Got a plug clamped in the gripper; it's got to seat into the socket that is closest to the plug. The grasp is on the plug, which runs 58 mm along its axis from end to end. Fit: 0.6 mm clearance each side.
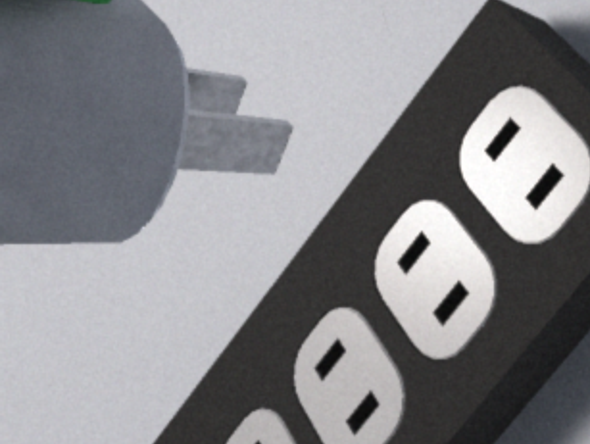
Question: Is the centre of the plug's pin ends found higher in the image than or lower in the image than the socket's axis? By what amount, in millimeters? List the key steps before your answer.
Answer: Tip at [260, 123], socket at [522, 162]
Gap along the axis ≈ 54.6 mm
Pushed straight in, it lands at [514, 168]
Its miss has a component of 6.8 px down in the image
Scale that way ≈ 5.69 px/mm
Offset = 6.8 / 5.69 = 1.2 mm
=> Lower, 1.2 mm

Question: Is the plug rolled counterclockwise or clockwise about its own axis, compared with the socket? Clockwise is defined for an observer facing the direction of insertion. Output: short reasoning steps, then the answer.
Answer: Across its tip, its midline runs from [251, 146] to [269, 100]
Matched to the socket, that would run from [249, 143] to [271, 103]
So it's rolled about 12° counterclockwise
=> Counterclockwise

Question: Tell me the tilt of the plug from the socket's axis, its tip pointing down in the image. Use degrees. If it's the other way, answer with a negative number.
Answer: -4

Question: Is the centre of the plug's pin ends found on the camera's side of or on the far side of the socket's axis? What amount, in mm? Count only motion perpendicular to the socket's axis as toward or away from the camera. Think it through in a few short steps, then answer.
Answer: Tip at [260, 123], socket at [522, 162]
Gap along the axis ≈ 54.6 mm
Pushed straight in, it lands at [514, 168]
Its miss has a component of 7.3 px away from the camera
Scale that way ≈ 4.66 px/mm
Offset = 7.3 / 4.66 = 1.6 mm
=> Far side, 1.6 mm

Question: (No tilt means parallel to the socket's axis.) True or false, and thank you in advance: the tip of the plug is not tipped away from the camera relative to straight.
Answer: True

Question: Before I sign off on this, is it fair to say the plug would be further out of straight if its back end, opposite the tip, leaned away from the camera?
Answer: Yes

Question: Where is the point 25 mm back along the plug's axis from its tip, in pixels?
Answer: [20, 98]

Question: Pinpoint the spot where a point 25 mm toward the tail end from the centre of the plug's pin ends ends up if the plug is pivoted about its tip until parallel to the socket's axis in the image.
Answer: [42, 85]

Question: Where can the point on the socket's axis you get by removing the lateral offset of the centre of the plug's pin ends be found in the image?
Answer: [271, 115]
